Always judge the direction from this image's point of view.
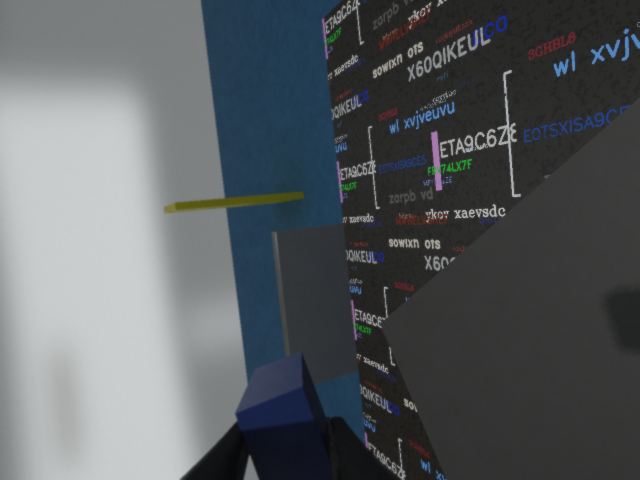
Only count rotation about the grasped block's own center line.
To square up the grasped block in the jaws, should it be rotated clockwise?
yes
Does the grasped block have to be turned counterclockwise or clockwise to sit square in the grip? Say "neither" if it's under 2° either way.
clockwise
